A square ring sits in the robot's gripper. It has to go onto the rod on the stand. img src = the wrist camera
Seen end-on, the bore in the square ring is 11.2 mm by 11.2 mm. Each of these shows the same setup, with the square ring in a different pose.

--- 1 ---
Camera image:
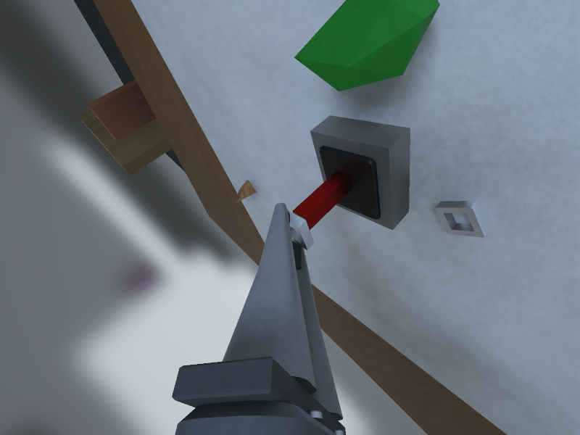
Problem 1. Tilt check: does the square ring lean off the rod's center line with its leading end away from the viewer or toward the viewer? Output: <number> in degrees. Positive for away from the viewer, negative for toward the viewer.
0
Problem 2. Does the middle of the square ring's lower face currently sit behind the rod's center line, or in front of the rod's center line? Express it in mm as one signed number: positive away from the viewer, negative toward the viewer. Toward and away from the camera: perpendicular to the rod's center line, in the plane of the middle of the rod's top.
-0.7
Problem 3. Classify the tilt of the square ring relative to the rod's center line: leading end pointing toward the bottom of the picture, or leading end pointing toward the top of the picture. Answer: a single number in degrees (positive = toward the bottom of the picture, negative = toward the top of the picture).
0
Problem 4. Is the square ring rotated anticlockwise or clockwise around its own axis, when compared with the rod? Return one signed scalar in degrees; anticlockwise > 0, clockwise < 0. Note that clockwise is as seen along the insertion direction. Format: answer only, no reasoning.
0
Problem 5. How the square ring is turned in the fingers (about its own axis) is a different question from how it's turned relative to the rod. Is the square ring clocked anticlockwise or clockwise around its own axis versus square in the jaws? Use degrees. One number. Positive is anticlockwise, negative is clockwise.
0

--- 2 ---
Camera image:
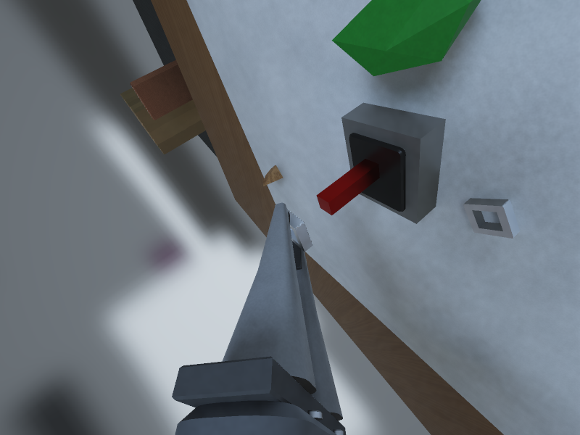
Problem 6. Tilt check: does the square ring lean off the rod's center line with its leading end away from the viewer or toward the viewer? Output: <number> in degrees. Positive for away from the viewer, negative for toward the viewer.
0
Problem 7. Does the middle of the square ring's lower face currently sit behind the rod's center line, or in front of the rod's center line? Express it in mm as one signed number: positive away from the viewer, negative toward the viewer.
0.0
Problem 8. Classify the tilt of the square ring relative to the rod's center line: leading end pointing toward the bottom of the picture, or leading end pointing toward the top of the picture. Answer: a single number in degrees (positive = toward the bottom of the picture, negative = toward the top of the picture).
0
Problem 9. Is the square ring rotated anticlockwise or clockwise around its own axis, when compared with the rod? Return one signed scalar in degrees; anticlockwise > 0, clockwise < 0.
0
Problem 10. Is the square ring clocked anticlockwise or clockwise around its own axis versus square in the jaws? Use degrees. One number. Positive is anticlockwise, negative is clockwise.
0
